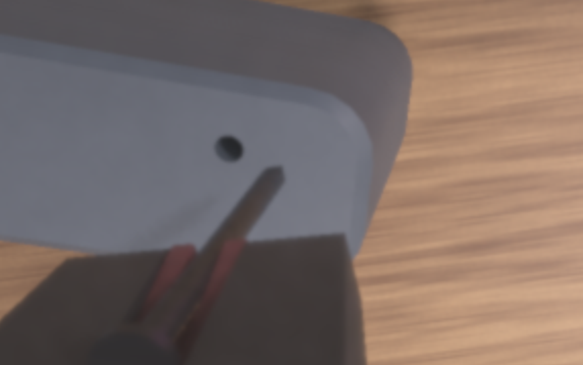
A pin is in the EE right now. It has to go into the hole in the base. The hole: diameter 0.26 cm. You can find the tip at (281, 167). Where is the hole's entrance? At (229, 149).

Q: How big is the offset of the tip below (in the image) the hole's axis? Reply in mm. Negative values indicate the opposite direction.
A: -0.5
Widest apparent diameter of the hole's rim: 30 px
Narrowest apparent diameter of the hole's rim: 26 px
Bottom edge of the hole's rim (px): (231, 162)
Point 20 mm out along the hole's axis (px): (151, 229)
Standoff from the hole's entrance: 7.2 mm
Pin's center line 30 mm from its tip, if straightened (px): (157, 332)
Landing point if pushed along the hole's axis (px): (299, 142)
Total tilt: 0°
